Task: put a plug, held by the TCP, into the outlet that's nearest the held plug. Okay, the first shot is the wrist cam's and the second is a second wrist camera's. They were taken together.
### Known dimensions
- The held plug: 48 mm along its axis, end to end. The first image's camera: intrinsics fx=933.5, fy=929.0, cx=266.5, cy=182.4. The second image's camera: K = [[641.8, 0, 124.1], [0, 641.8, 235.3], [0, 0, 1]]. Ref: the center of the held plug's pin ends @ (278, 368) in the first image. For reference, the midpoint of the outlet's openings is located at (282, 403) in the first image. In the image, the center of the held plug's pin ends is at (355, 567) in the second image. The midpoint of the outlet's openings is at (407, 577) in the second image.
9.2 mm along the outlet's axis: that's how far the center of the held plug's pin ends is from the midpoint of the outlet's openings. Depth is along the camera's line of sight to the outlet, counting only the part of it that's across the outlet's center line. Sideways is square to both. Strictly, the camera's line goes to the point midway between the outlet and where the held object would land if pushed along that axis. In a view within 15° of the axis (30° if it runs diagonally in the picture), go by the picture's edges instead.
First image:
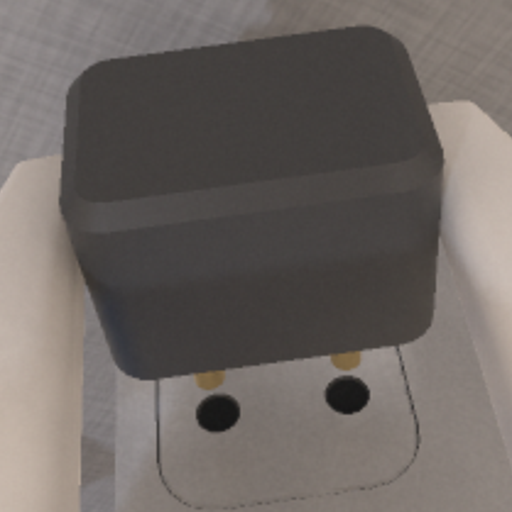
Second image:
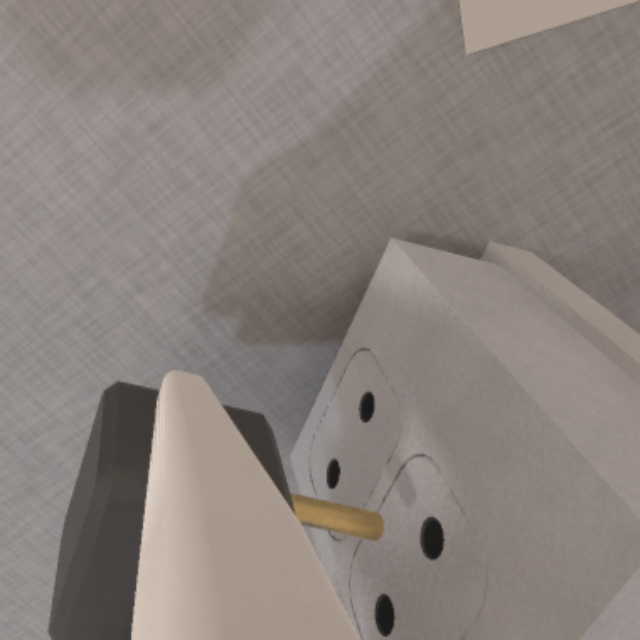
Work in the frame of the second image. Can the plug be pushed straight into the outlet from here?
Yes. It's lined up and straight, so push it straight in.
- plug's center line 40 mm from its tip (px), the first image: (249, 162)
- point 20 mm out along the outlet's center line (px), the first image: (271, 321)
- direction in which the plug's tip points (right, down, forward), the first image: [0.09, 0.70, 0.71]
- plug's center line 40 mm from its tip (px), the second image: (124, 518)
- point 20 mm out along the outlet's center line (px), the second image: (294, 553)
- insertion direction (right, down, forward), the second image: [0.97, 0.24, 0.07]
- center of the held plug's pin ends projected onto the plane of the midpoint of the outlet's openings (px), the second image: (407, 578)
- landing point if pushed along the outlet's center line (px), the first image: (283, 404)
